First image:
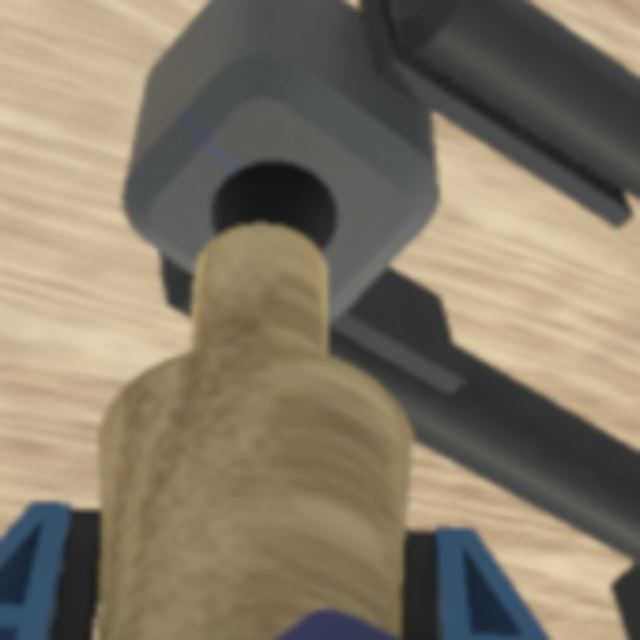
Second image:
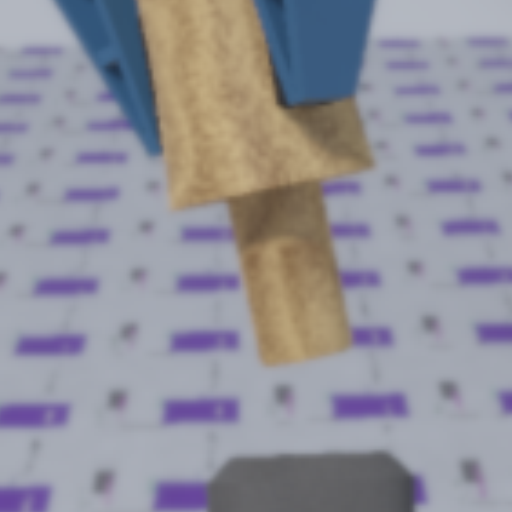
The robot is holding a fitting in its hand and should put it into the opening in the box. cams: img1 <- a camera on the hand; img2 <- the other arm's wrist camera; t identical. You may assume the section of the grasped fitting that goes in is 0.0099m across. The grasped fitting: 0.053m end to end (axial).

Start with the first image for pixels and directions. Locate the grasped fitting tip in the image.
(261, 269)

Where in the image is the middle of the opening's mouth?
(274, 215)

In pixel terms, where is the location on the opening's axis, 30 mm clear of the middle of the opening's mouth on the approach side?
(259, 450)

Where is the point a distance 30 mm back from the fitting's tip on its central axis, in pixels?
(249, 612)

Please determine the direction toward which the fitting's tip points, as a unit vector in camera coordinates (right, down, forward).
[0.01, -0.61, 0.79]

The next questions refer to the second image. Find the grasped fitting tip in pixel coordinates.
(307, 356)

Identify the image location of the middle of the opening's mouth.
(304, 454)

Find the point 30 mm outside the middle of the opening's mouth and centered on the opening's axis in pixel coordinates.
(293, 160)

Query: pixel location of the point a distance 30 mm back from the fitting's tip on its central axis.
(246, 60)

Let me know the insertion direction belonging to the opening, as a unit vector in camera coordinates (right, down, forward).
[0.04, 1.00, 0.06]

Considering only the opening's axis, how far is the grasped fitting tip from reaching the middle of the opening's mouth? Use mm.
10.1 mm

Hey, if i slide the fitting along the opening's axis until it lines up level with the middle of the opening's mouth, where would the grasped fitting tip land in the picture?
(311, 453)

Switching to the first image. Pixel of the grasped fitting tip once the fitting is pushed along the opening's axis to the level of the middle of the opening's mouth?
(266, 201)

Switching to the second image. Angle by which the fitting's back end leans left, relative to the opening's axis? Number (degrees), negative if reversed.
+10

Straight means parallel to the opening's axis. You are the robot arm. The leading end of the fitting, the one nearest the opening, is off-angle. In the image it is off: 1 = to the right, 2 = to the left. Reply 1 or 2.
1

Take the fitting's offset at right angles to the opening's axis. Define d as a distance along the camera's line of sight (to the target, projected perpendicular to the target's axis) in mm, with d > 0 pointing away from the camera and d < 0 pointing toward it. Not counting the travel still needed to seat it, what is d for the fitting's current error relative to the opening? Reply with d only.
1.3

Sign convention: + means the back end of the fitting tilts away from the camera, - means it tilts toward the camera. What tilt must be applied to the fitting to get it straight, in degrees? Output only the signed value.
+9

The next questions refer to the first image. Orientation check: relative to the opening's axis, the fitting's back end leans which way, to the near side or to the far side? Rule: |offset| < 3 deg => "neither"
far side

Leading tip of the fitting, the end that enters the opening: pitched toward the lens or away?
Toward the lens

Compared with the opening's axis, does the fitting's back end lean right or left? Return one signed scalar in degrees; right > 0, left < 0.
+1

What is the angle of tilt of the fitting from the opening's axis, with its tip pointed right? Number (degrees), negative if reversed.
-1
